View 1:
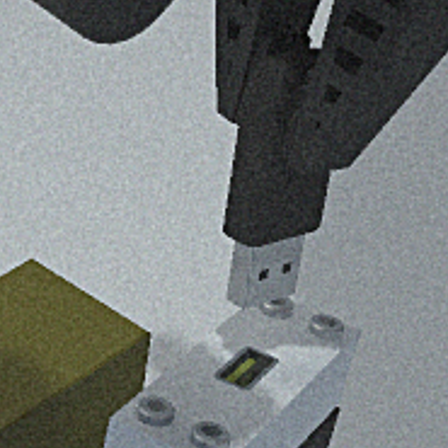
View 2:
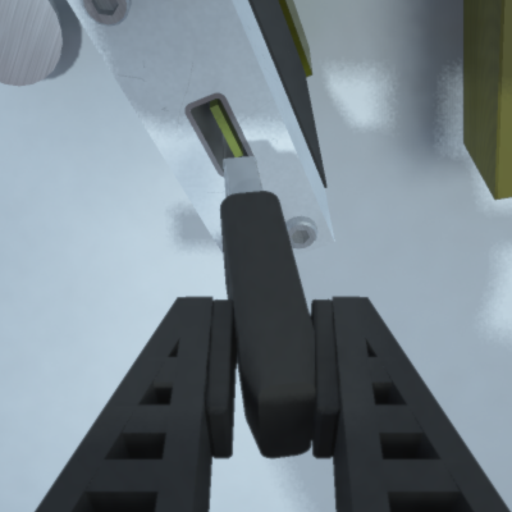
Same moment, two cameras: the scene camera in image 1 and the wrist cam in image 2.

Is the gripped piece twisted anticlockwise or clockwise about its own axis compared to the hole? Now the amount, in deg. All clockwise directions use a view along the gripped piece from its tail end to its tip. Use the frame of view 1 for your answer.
21° clockwise
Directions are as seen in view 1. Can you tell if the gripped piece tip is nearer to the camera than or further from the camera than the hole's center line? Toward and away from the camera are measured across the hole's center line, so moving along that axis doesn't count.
further
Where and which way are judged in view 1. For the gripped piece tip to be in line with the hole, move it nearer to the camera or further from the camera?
nearer
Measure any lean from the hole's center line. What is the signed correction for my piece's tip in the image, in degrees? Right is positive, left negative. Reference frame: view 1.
-5°
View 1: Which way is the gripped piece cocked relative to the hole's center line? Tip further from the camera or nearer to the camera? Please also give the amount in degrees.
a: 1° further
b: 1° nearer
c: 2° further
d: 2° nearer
d
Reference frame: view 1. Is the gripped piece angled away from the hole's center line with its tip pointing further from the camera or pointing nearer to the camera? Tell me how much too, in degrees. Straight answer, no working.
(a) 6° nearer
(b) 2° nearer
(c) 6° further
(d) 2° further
b
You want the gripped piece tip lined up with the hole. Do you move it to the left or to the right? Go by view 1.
right
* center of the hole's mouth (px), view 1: (246, 368)
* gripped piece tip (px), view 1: (260, 297)
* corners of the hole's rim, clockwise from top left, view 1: (217, 376), (249, 348), (275, 360), (244, 388)
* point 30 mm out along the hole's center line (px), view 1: (290, 209)
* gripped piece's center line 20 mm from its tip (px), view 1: (279, 185)
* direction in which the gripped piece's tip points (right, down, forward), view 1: [-0.08, 0.86, 0.51]
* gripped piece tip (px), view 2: (240, 192)
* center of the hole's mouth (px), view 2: (221, 137)
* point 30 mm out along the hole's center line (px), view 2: (224, 269)
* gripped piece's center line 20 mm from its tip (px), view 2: (259, 285)
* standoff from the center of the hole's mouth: 12.2 mm
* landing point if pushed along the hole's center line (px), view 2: (238, 145)
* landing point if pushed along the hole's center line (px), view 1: (243, 358)
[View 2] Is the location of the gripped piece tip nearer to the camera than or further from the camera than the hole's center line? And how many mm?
1.5 mm further
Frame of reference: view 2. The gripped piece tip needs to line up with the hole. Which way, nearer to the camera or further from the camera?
nearer
